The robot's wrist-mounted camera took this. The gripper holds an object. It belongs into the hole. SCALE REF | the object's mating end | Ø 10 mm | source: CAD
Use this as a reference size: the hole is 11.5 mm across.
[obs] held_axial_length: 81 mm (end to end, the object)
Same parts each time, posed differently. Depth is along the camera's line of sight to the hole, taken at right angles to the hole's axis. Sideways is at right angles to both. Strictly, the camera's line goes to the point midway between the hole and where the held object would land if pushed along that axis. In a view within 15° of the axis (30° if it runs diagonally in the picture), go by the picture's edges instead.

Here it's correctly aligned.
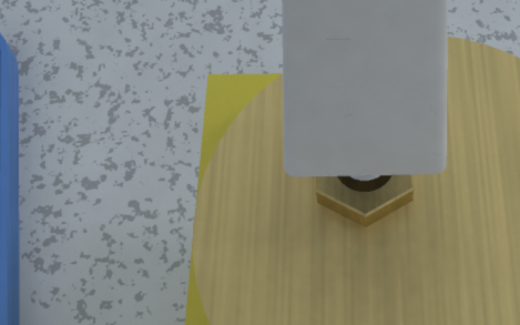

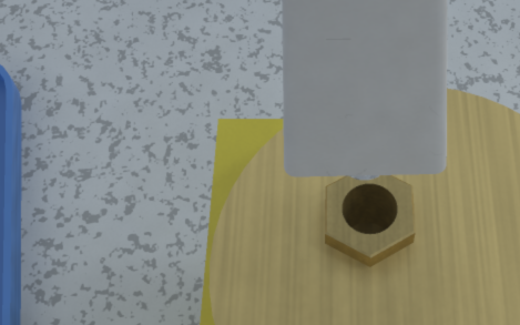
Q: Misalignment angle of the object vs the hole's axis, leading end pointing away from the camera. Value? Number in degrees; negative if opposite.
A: 2.1

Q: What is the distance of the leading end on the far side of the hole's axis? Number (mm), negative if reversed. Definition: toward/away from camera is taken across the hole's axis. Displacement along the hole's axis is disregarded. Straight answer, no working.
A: 1.3

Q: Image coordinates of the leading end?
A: (364, 157)

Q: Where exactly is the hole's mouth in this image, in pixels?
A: (369, 208)

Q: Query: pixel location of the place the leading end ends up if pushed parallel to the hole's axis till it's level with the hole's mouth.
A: (362, 202)

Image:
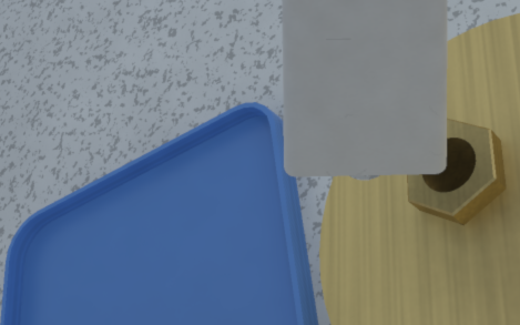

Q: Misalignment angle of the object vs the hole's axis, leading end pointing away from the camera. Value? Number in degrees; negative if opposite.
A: 21.0

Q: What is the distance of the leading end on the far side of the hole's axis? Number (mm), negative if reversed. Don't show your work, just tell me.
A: 7.8

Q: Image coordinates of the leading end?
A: (364, 157)

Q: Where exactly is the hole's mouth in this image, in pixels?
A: (448, 164)

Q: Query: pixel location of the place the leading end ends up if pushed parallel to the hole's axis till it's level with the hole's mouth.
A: (392, 180)

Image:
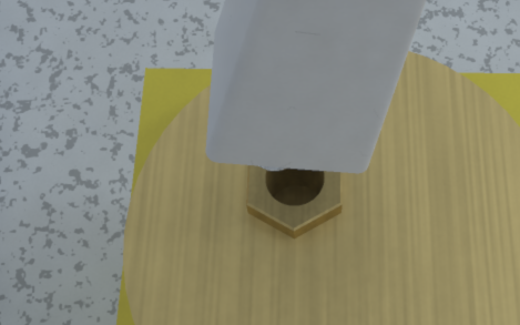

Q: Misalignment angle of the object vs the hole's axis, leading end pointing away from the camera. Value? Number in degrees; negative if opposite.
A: -2.4

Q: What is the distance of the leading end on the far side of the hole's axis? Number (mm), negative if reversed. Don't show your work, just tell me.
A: 2.7

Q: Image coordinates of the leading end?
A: (273, 147)

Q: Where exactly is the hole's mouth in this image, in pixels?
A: (295, 177)

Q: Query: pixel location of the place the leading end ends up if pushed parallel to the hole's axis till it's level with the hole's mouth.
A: (274, 166)

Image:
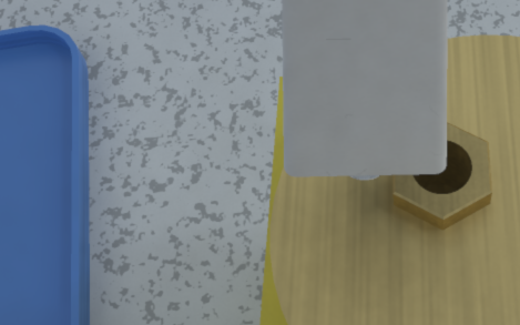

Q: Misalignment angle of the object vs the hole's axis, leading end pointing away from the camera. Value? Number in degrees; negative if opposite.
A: 0.5

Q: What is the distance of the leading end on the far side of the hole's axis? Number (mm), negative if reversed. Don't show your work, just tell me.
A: 1.4

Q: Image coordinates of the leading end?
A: (364, 157)

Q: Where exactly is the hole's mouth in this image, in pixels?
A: (441, 166)

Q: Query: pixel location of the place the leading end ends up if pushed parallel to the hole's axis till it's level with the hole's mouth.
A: (364, 161)

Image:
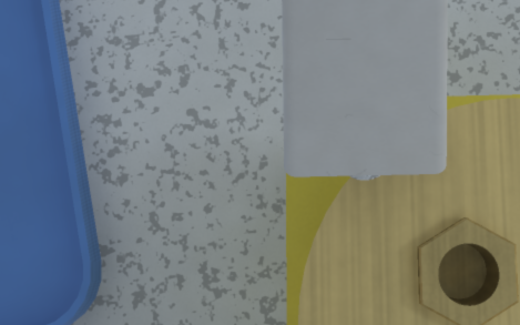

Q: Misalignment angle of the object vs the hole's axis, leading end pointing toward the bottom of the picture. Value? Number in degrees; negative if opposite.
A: 21.2

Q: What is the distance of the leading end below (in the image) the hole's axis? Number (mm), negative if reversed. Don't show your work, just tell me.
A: -21.6

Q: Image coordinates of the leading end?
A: (364, 157)

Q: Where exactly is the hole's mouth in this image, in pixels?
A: (468, 274)

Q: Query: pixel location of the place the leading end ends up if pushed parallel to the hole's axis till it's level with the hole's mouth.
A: (364, 159)

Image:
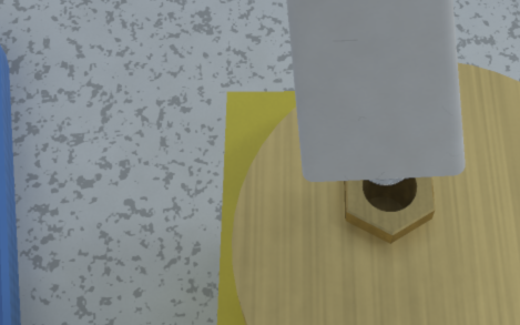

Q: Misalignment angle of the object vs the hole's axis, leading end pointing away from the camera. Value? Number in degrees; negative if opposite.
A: -1.2

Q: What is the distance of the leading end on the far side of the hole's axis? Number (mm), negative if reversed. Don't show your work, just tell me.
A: -3.4

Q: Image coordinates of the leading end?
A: (386, 162)

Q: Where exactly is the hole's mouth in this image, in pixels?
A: (389, 186)

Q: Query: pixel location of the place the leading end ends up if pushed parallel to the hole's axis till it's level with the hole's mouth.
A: (379, 199)

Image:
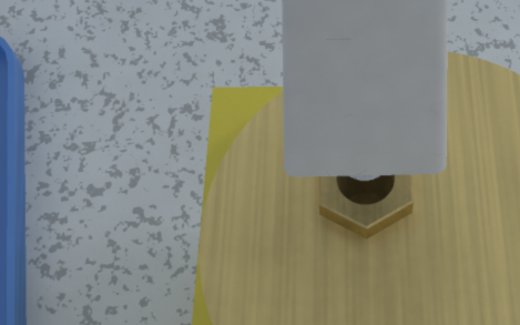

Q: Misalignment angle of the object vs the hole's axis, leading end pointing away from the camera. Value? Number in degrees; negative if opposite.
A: 0.0

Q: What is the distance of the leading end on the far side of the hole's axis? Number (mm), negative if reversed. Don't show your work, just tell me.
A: 0.0

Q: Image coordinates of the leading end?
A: (364, 157)

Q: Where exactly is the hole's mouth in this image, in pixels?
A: (365, 177)

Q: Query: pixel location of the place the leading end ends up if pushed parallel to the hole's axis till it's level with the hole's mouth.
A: (364, 177)
